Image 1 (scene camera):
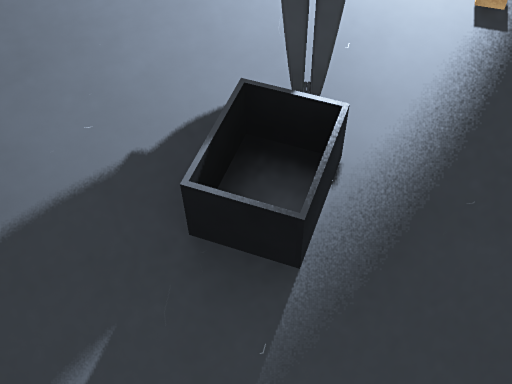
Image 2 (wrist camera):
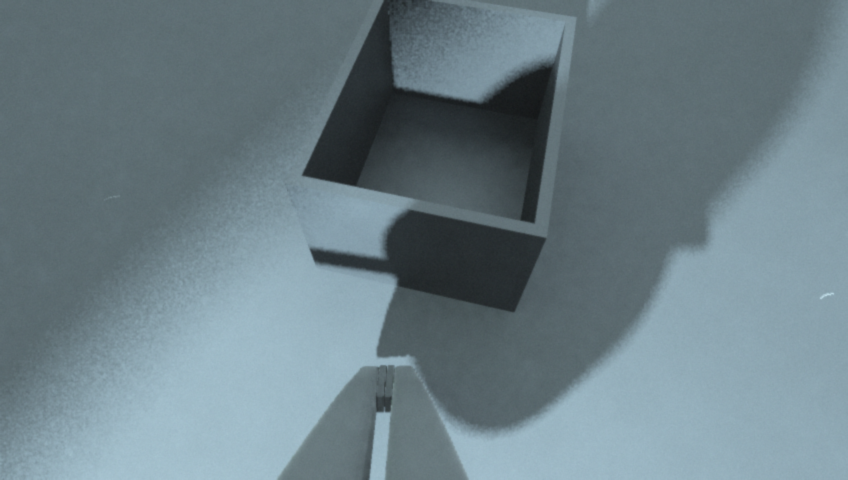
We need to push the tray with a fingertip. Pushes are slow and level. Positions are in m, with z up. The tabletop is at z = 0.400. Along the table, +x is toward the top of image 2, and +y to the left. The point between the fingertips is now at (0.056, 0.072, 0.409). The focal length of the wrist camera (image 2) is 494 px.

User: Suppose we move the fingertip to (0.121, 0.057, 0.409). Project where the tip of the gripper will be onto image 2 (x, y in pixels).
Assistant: (429, 217)

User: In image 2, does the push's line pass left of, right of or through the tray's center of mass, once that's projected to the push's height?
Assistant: Through it

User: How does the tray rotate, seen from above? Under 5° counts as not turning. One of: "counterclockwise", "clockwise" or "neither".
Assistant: neither
